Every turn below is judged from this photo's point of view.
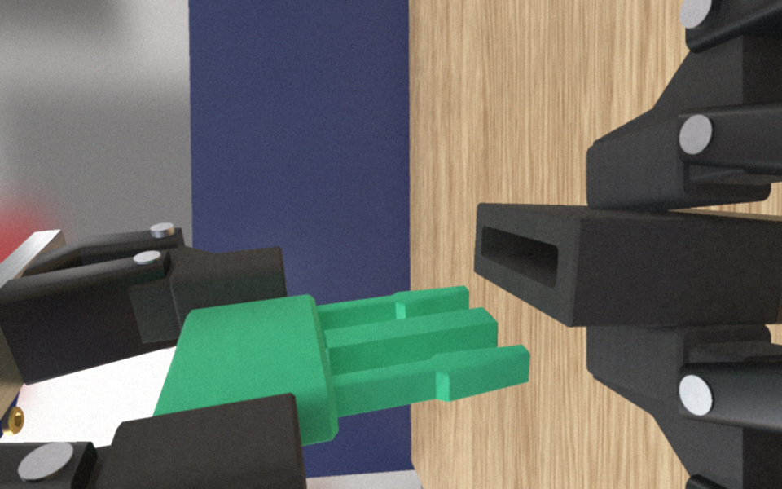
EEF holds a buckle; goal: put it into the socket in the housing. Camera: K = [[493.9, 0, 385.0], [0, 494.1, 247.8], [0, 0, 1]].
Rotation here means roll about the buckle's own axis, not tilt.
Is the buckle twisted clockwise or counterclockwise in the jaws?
counterclockwise

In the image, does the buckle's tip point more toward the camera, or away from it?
away
